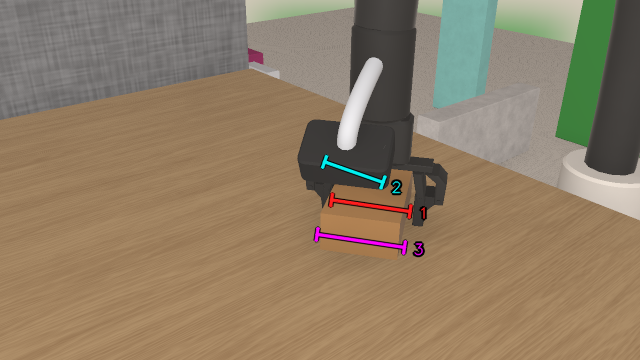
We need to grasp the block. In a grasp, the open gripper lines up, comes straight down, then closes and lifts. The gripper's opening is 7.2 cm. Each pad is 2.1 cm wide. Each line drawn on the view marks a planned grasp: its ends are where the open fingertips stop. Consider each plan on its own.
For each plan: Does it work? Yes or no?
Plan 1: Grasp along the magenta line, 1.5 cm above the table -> Yes
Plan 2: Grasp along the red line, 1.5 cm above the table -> Yes
